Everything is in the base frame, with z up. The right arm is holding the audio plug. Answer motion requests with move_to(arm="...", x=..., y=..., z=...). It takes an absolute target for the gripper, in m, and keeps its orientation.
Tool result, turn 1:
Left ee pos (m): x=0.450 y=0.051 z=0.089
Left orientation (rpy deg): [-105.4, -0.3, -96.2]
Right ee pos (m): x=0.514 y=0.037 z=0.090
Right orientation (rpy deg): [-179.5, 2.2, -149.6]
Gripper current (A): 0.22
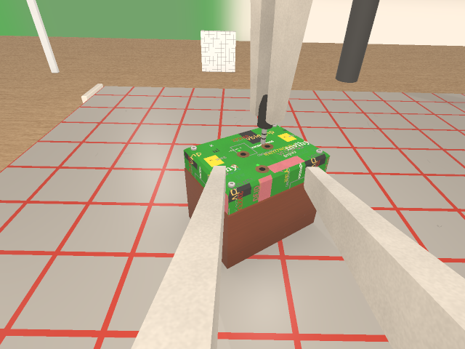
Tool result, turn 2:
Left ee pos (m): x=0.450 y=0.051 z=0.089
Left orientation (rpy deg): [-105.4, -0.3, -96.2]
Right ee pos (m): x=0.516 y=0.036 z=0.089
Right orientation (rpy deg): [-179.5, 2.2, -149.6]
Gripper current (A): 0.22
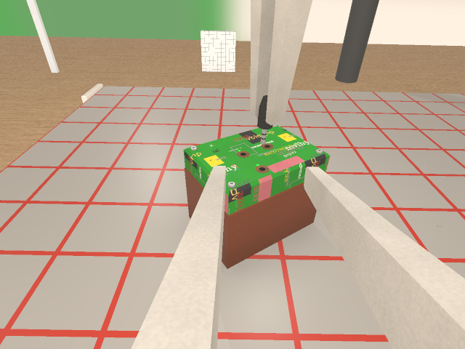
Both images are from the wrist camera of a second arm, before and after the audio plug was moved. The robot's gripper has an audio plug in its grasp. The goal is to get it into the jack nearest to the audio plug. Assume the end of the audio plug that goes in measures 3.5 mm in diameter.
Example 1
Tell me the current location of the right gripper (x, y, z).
x=0.516 y=0.036 z=0.089
